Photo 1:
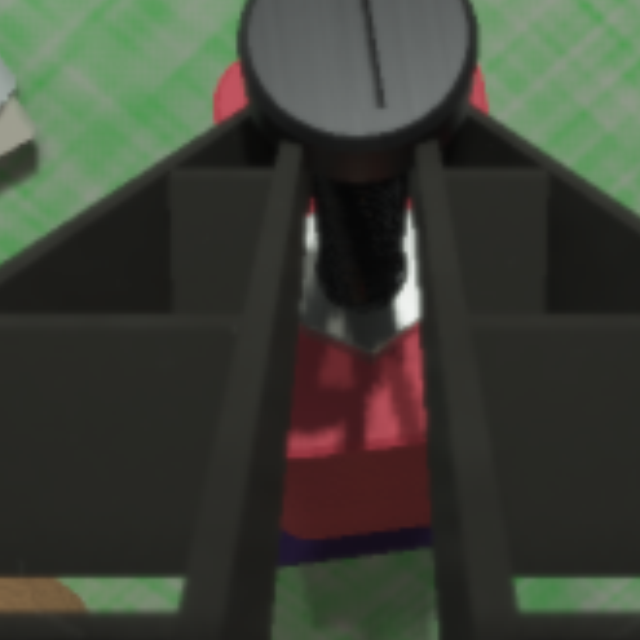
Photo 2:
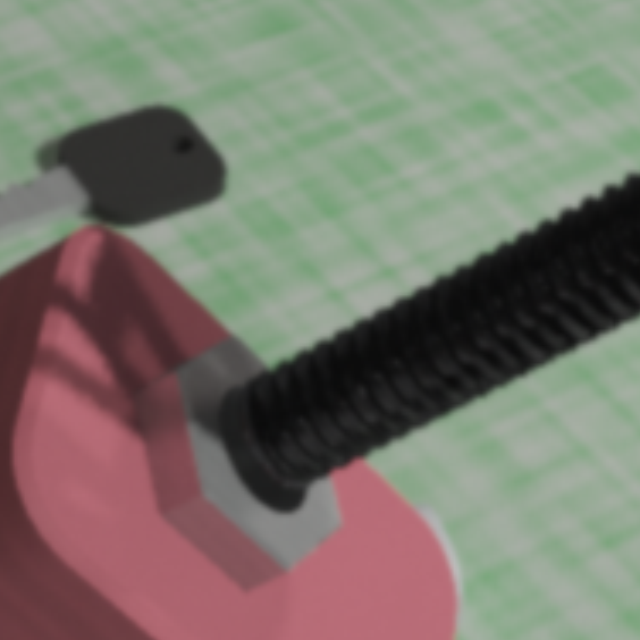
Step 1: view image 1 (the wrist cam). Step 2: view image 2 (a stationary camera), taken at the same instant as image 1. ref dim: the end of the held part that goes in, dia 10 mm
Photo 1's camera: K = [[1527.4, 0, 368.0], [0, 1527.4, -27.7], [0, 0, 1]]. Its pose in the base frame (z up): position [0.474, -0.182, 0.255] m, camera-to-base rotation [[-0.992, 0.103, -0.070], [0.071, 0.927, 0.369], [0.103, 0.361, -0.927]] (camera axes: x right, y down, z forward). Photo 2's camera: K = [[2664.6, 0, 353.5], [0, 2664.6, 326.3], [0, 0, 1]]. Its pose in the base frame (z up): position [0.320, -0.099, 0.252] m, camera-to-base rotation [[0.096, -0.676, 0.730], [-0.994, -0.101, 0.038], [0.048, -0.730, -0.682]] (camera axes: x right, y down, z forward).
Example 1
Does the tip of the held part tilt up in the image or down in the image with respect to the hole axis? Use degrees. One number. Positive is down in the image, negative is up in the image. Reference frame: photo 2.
1
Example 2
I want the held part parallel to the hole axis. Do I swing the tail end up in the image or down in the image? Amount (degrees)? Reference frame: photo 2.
down, 1°
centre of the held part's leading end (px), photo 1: [361, 268]
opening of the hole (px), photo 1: [362, 266]
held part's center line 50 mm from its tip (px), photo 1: [359, 105]
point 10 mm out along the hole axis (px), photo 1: [363, 240]
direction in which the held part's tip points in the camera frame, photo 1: [0.00, 0.45, 0.89]
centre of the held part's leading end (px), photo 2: [275, 434]
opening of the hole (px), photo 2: [264, 449]
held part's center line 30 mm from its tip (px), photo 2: [589, 269]
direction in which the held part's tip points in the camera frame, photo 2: [-0.78, 0.42, 0.47]
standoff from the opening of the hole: 1.7 mm
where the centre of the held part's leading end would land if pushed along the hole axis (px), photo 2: [259, 442]
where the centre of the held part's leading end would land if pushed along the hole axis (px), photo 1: [361, 272]
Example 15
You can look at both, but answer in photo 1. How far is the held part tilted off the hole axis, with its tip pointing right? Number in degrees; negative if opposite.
1
